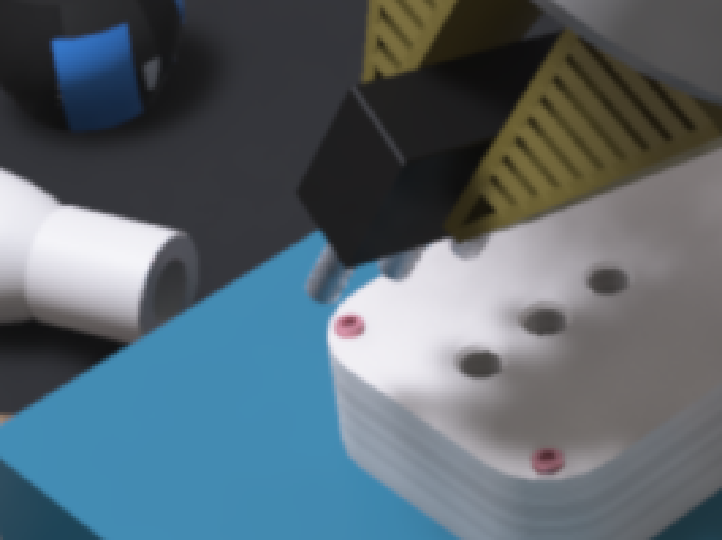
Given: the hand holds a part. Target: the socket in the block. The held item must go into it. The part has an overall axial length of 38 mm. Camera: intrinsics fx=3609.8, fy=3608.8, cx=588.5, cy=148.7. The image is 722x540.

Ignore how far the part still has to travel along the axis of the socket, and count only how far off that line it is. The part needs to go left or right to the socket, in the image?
Right
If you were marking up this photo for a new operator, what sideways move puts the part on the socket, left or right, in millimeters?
Right, 19.6 mm
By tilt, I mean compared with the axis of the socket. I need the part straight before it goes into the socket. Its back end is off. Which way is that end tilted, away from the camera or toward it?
Toward the camera.
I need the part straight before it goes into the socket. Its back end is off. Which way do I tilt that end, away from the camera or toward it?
Away from the camera.
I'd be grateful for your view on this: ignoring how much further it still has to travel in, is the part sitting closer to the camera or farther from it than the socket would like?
closer
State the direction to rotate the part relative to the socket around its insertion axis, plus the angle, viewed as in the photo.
counterclockwise, 7°
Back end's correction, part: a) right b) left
b
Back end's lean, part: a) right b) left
a
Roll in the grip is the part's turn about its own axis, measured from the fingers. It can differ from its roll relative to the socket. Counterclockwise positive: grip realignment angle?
+7°
